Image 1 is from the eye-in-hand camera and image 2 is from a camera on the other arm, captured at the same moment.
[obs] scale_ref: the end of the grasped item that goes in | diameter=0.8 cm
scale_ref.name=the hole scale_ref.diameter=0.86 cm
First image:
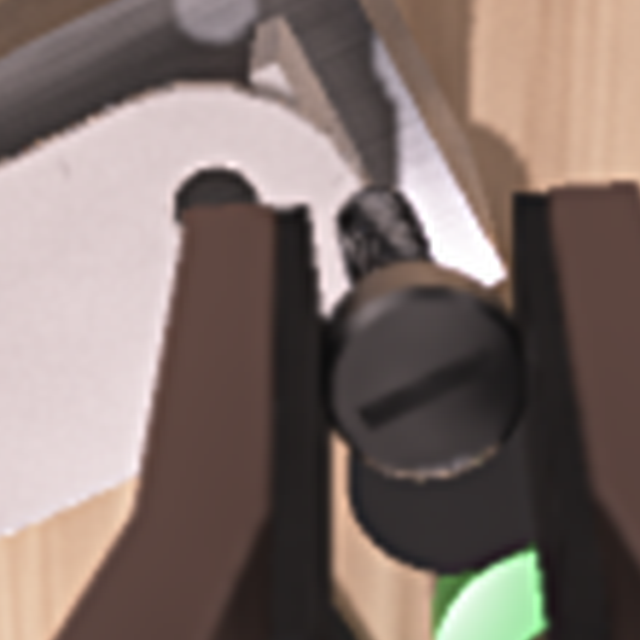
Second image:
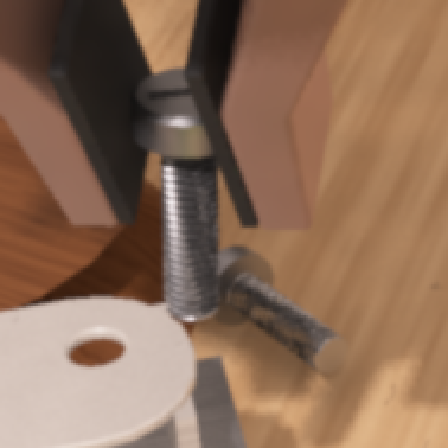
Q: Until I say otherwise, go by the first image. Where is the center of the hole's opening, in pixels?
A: (216, 209)
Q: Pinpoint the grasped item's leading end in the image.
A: (376, 223)
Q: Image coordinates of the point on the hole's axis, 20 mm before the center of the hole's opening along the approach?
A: (201, 296)
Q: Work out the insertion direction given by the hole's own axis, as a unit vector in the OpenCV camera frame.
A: [0.02, -0.28, 0.96]
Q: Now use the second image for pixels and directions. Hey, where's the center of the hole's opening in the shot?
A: (96, 346)
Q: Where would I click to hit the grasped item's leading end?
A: (192, 306)
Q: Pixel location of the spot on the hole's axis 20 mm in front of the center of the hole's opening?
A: (77, 232)
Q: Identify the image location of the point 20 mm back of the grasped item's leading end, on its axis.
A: (189, 185)
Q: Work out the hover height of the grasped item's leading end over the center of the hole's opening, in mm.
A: 7.9
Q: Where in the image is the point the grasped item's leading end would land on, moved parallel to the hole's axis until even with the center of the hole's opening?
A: (198, 351)
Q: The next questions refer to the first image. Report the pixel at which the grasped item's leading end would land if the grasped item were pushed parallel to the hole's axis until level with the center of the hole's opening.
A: (374, 192)
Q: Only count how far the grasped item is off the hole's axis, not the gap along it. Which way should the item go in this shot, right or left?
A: It should go left.
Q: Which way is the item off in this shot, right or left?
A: It's off to the right.
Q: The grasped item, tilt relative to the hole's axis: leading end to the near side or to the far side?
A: far side
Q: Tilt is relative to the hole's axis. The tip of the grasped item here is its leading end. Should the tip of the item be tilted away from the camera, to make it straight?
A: No
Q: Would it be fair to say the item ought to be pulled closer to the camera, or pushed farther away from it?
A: pushed
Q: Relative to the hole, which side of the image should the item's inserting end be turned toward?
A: Right
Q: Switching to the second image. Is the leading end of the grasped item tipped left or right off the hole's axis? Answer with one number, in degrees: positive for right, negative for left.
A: -5
